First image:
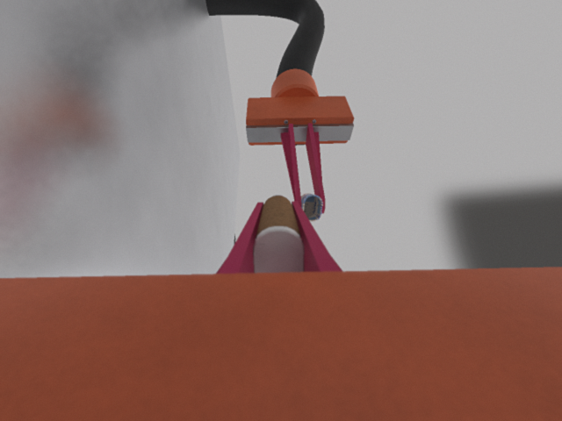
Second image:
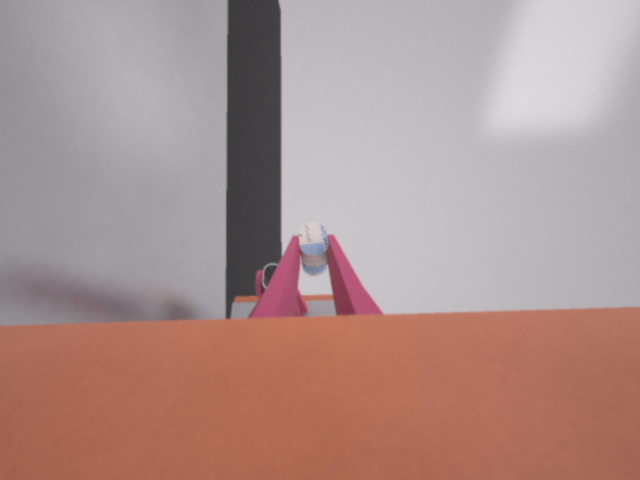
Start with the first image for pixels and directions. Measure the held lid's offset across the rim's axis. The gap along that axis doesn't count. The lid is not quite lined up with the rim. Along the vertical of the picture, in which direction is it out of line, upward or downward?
Downward
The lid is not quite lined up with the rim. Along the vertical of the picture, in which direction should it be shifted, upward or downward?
Upward
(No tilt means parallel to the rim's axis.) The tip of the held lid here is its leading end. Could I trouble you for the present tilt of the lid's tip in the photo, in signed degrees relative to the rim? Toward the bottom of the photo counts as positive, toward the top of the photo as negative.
-7°
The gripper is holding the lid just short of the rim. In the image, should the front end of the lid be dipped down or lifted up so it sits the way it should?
down
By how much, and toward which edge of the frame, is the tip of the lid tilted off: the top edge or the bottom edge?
7° toward the top edge
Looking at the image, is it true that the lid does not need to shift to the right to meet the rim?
Yes
